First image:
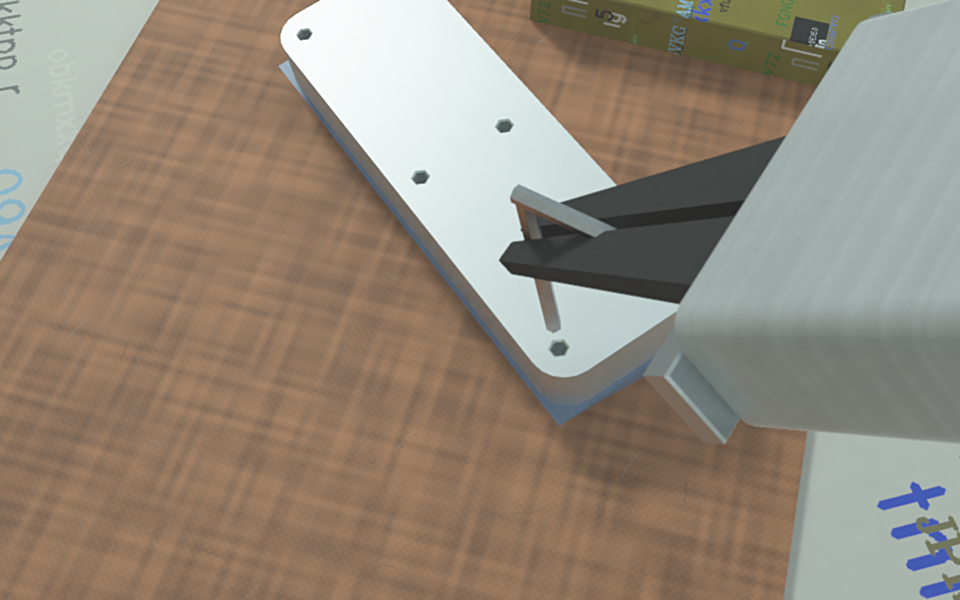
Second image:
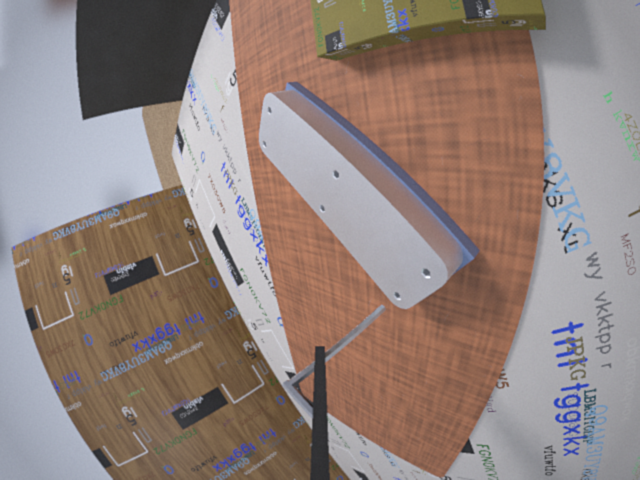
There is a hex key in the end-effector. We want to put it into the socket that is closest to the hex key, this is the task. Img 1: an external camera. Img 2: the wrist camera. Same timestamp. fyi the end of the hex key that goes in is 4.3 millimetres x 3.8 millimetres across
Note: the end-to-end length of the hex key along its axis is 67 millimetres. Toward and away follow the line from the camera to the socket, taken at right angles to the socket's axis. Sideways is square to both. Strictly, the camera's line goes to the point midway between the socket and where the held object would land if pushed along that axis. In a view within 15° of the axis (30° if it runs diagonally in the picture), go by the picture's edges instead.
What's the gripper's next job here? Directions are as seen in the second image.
Tilt the hex key's rear end 3 degrees toward the camera, pivoting on its tip. Turn it 24 degrees clockwise, as seen from its rear end. Then guide it straight in.
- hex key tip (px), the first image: (553, 326)
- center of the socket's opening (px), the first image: (558, 348)
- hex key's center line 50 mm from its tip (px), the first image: (531, 232)
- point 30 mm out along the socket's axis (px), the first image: (550, 292)
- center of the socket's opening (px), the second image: (397, 295)
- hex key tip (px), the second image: (383, 307)
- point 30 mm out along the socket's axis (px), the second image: (361, 326)
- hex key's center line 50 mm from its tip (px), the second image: (313, 366)
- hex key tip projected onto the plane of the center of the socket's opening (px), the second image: (396, 295)
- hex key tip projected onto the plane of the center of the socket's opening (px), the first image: (557, 347)

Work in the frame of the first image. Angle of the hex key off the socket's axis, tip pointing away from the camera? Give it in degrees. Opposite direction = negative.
3

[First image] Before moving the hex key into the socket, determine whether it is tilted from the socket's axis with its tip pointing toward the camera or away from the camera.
away

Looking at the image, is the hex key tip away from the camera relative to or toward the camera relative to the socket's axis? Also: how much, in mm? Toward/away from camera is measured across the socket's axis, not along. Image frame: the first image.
away, 0.2 mm
